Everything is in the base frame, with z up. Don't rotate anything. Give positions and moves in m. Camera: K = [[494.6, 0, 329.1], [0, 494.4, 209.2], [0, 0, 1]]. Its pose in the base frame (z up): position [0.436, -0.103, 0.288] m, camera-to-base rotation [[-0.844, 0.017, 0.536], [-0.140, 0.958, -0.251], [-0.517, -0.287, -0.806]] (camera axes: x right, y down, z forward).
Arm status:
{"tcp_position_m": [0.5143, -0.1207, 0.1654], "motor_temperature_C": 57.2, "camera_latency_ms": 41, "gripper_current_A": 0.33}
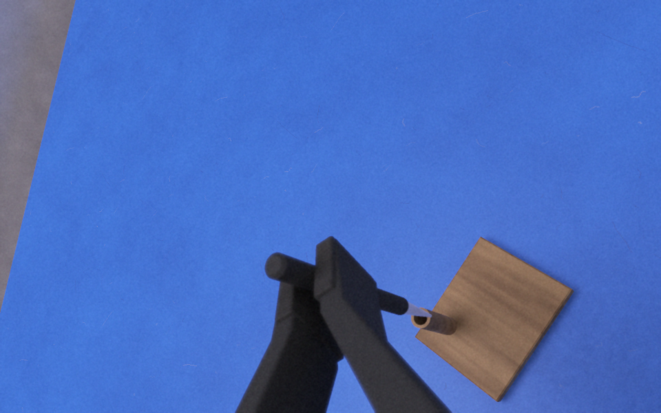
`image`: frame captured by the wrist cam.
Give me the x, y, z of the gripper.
[0.5143, -0.1207, 0.1654]
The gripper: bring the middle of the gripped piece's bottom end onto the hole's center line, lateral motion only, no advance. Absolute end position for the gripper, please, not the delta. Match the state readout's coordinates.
[0.5188, -0.1195, 0.1654]
